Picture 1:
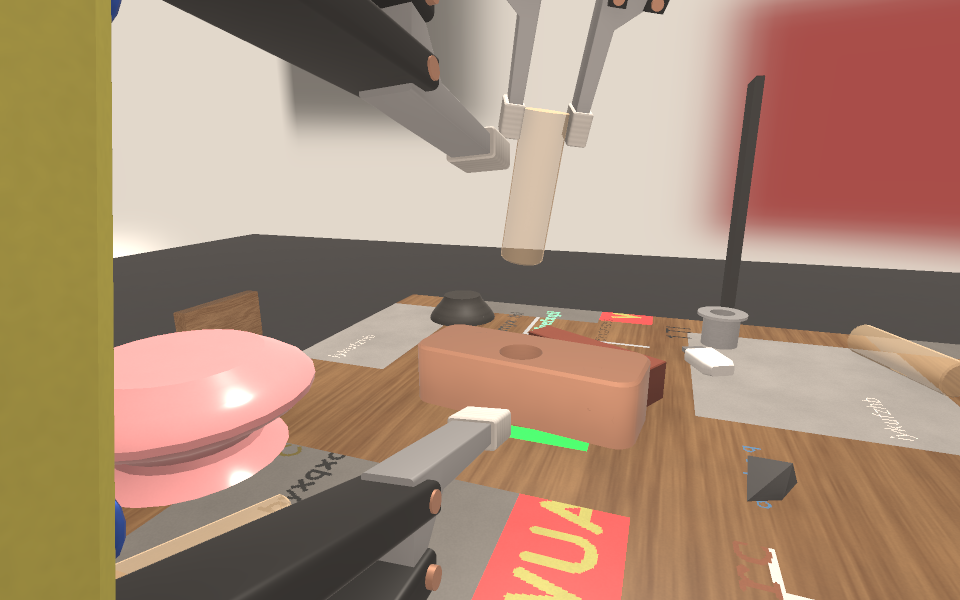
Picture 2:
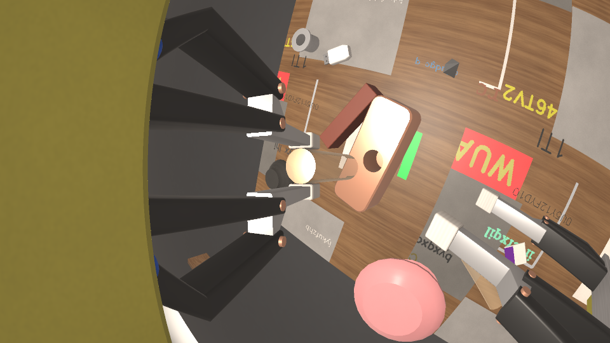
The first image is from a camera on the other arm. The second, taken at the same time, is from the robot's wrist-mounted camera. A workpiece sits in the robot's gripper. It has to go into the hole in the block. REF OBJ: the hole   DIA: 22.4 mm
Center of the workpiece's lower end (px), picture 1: (521, 258)
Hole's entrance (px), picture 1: (520, 351)
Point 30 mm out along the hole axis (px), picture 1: (521, 295)
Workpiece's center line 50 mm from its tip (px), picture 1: (538, 155)
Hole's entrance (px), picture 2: (372, 161)
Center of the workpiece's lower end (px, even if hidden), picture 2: (346, 167)
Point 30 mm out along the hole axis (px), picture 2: (357, 163)
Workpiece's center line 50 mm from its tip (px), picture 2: (316, 166)
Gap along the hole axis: 49.3 mm
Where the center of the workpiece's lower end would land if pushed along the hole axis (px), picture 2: (373, 161)
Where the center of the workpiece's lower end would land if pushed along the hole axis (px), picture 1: (519, 352)

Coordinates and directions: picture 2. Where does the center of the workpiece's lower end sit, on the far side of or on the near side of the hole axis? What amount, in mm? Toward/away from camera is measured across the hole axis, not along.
Near side, 0.4 mm

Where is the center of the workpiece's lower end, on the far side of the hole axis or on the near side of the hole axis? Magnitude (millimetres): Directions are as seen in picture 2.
Near side, 0.4 mm

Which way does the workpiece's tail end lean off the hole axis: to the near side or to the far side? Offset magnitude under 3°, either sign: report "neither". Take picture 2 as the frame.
Near side

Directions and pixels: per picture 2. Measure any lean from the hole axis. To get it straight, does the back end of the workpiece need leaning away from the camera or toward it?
Away from the camera

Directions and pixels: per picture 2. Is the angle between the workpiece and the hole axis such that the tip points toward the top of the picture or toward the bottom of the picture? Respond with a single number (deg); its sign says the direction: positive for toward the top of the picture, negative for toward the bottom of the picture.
-5

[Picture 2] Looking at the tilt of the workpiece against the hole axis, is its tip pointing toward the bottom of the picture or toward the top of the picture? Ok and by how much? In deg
Down, 5°
